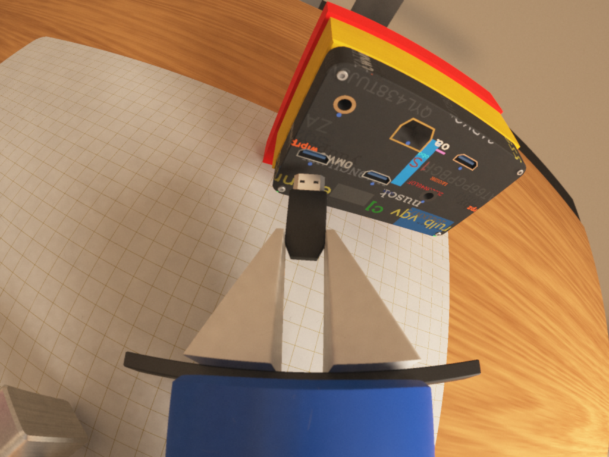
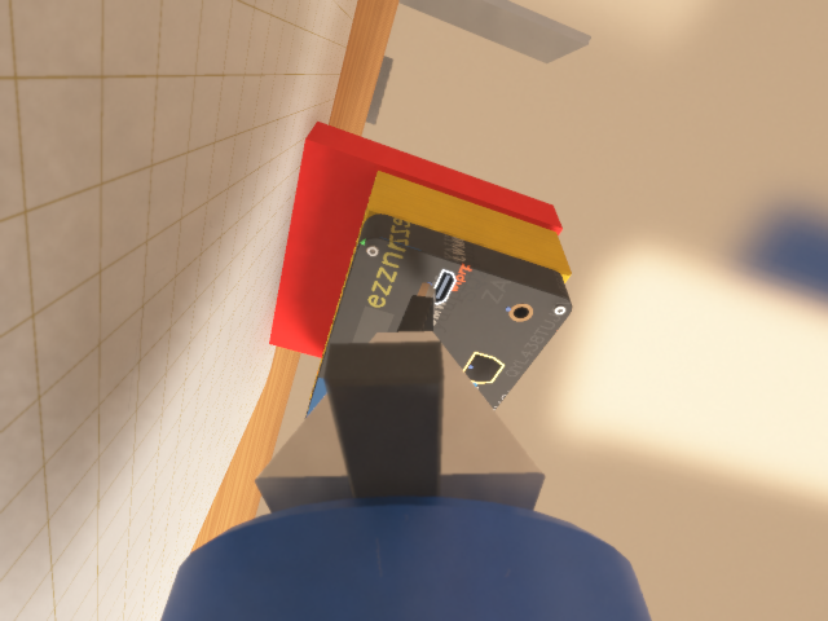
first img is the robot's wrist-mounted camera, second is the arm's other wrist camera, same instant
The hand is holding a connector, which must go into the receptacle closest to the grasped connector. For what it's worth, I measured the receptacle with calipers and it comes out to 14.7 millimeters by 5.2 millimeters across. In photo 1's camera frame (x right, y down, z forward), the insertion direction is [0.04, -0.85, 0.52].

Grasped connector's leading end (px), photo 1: x=309, y=176
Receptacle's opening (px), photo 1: x=314, y=156
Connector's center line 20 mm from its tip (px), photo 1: x=306, y=216
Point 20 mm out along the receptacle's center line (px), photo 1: x=313, y=188
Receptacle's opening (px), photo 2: x=442, y=288
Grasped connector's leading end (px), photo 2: x=429, y=299
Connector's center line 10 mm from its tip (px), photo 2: x=422, y=316
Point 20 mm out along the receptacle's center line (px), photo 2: x=442, y=324
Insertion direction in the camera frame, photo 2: [0.07, -0.65, 0.76]
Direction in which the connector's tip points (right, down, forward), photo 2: [0.26, -0.62, 0.74]
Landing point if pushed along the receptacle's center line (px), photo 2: x=429, y=284
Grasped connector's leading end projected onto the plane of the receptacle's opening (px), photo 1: x=310, y=163
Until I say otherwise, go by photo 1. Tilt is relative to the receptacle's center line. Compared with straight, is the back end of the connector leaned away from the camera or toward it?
Away from the camera
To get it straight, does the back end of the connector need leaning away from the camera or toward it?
Toward the camera
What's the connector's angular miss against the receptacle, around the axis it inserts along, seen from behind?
20 degrees counterclockwise
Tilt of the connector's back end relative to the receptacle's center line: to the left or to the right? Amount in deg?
1° left
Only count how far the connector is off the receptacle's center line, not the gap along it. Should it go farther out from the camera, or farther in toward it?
Farther in toward the camera, 4.8 mm.
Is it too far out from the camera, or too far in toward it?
Too far out from the camera, 4.8 mm.
